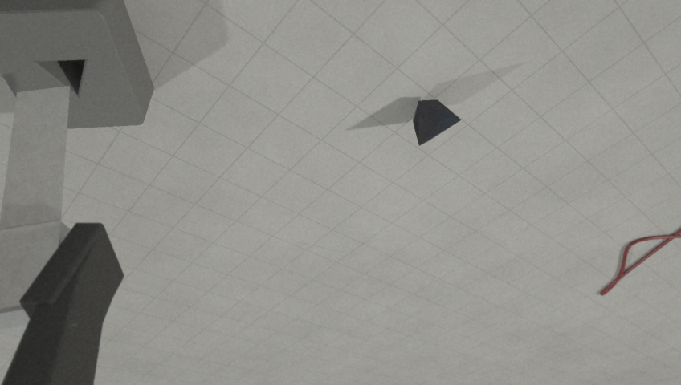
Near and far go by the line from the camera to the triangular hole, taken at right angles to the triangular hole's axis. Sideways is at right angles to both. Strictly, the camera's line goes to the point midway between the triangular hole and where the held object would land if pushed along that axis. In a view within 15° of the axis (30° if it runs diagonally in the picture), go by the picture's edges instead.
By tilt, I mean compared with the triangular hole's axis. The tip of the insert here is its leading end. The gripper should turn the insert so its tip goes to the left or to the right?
So the tip goes to the right.

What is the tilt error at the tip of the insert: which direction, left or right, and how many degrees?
Left, 16°

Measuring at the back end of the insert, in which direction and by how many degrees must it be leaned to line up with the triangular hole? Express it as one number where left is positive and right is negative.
+16°

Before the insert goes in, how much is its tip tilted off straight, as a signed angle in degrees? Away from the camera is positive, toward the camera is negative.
-7°

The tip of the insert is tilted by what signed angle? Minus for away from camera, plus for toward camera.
+7°

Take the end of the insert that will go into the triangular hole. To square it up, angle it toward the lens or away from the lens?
Away from the lens

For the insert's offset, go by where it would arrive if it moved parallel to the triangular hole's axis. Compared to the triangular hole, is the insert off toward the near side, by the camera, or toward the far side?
Toward the near side, 0.9 mm.

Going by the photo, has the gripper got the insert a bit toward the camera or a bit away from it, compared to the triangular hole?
A bit toward the camera, 0.9 mm.

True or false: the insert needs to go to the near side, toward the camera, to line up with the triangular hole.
False
